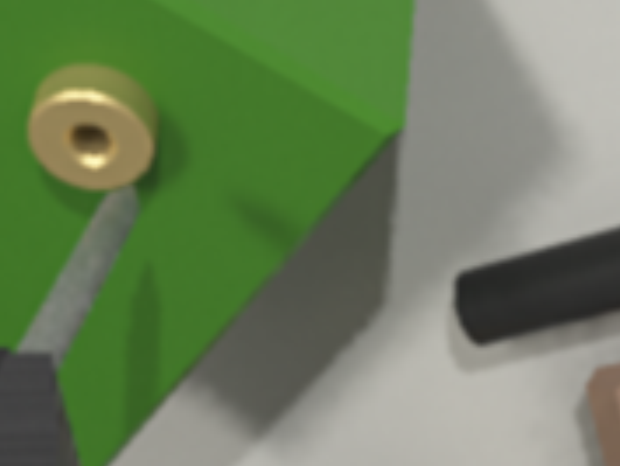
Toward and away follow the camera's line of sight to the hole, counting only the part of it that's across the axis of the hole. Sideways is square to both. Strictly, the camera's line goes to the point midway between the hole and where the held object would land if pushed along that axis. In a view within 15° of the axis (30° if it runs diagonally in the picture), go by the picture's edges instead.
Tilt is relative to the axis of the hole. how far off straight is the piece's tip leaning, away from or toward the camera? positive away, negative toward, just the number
+17°
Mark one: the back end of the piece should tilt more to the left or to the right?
right
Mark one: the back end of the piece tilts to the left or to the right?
left
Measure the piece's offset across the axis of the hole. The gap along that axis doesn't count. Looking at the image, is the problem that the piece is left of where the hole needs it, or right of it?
It's right of it.
